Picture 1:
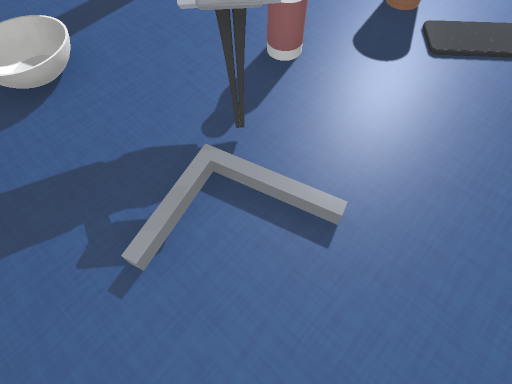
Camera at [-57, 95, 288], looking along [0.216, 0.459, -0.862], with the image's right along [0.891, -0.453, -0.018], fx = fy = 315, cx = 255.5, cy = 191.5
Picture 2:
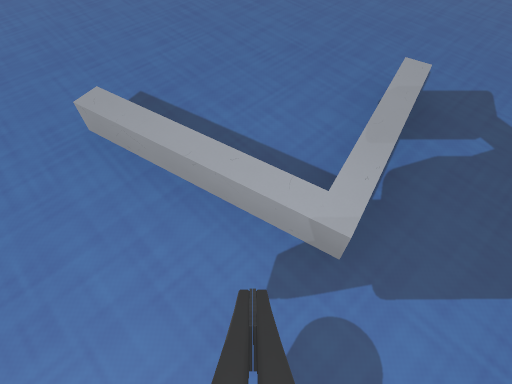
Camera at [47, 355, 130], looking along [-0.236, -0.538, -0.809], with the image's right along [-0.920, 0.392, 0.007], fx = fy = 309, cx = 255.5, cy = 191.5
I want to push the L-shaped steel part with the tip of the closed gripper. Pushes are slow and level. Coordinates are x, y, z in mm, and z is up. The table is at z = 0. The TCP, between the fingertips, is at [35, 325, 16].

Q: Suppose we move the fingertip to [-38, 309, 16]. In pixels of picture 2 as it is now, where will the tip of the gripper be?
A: [390, 206]

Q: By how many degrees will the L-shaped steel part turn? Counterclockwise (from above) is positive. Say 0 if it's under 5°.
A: 15

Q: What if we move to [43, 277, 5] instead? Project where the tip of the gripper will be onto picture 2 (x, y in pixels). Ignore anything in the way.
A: [196, 221]

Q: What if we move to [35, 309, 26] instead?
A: [235, 255]
